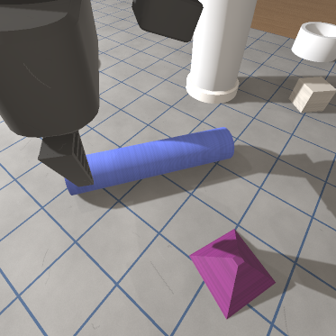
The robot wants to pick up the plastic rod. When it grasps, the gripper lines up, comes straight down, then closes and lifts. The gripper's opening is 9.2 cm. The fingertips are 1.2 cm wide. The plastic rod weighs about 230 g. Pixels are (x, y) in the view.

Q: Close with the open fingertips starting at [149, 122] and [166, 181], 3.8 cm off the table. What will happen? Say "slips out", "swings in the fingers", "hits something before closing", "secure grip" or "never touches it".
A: slips out
